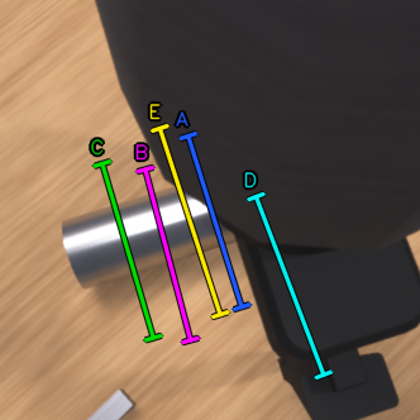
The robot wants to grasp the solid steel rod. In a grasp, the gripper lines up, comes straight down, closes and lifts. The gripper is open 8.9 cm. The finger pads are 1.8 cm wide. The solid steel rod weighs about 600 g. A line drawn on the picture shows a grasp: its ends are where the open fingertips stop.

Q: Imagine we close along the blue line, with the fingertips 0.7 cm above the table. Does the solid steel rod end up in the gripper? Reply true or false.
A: true
